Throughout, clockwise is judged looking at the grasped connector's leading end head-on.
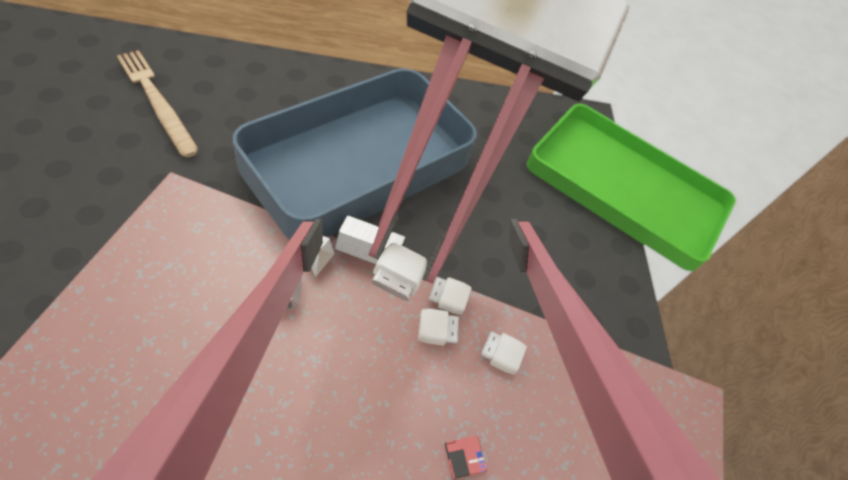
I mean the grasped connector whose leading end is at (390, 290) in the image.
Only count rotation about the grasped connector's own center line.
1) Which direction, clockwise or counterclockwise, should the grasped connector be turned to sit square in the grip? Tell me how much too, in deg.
5 deg counterclockwise
